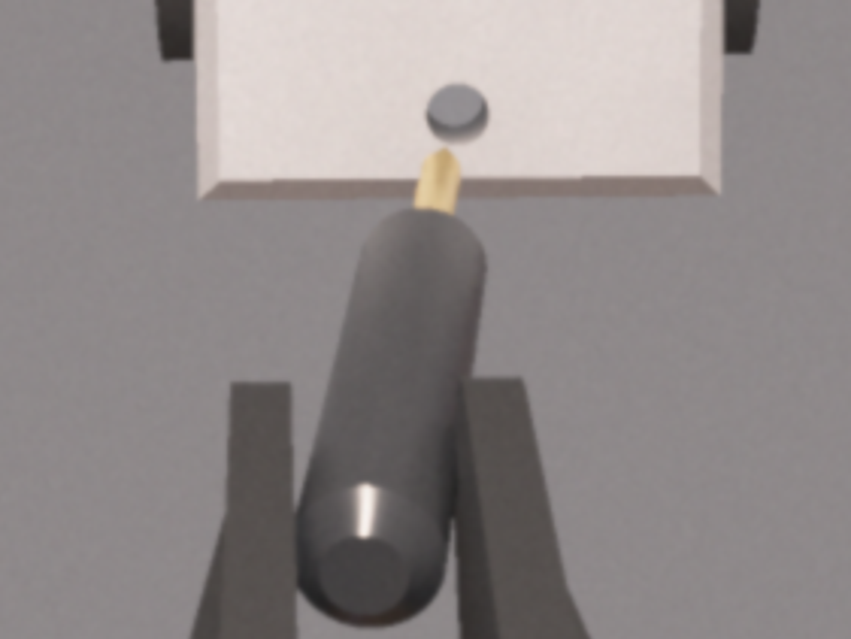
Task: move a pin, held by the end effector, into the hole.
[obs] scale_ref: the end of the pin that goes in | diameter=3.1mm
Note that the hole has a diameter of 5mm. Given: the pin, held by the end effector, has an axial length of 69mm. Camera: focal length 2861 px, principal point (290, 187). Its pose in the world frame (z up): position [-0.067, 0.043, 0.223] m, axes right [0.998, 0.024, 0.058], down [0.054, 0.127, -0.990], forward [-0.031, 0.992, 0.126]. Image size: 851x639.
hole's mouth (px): (457, 114)
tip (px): (445, 149)
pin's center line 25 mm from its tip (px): (422, 271)
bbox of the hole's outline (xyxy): [425, 83, 489, 145]
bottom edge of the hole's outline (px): (457, 146)
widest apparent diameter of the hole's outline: 64 px
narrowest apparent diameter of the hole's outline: 63 px
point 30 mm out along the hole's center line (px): (466, 158)
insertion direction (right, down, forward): [0.04, -0.13, 0.99]
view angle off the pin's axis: 20°
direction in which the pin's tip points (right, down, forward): [0.12, -0.35, 0.93]
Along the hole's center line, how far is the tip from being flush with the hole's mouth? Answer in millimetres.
Can't tell exactly from nearly end-on: roughly 0 to 17 mm. A side view would settle it.
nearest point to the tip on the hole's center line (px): (457, 115)
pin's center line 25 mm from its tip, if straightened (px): (451, 189)
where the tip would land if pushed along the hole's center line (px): (445, 148)
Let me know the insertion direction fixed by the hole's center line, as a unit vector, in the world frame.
[0.00, 0.97, 0.25]
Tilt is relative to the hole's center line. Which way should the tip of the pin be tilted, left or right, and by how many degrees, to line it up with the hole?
Left, 5 degrees
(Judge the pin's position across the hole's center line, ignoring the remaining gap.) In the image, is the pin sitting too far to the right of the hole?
No
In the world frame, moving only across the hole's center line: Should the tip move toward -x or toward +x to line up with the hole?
+x
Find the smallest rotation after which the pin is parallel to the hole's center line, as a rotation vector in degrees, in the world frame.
[-14, -1, 4]
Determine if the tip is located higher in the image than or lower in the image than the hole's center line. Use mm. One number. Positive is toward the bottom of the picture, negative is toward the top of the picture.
2.7
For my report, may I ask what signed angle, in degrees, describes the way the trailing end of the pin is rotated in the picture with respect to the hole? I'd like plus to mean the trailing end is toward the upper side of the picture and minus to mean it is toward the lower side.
-14°
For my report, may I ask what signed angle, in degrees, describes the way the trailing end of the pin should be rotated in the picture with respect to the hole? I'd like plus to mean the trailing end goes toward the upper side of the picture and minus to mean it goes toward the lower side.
+14°
